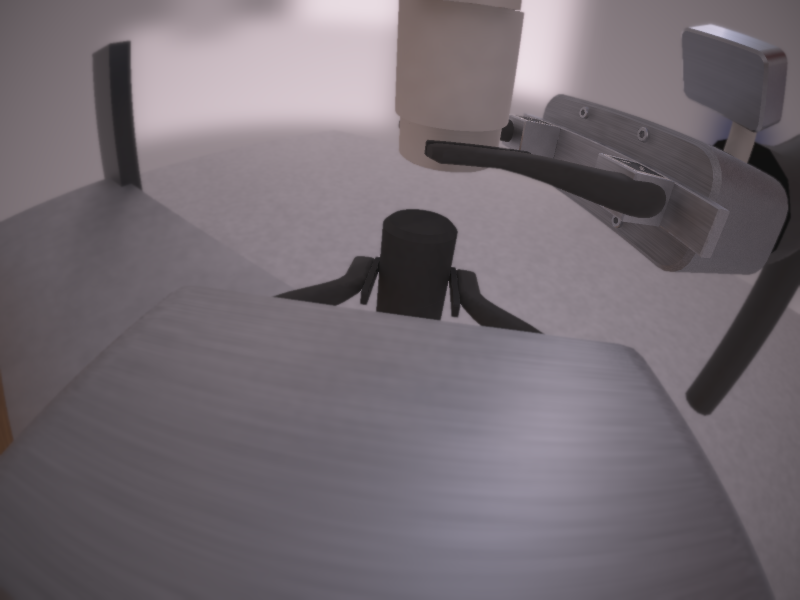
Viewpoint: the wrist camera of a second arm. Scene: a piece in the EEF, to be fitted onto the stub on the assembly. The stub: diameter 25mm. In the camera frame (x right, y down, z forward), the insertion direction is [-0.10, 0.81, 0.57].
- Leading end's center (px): (447,152)
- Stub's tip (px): (421,220)
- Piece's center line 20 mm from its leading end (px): (454,89)
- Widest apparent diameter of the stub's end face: 64 px
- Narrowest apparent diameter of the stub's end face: 25 px
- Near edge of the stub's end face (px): (418,233)
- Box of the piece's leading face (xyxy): [398, 136, 496, 173]
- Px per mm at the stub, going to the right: 3.1
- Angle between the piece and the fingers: 95°
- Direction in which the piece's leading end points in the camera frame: [-0.04, 0.71, 0.70]
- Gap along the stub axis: 23.7 mm
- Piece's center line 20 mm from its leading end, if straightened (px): (456,88)
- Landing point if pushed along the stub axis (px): (437,222)
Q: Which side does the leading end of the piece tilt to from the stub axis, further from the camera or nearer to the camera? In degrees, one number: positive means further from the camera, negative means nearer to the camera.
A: 10
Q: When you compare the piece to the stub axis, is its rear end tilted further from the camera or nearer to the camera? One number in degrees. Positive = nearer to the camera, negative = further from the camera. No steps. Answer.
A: 10
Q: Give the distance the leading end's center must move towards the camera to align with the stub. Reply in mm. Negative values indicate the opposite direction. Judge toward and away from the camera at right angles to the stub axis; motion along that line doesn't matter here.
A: 0.9
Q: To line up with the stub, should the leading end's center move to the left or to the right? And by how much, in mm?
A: Left, 5.2 mm
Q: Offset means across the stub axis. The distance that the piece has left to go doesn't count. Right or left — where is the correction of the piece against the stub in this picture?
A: Left
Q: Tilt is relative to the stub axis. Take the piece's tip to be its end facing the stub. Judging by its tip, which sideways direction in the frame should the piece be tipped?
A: Left
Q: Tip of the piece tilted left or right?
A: Right
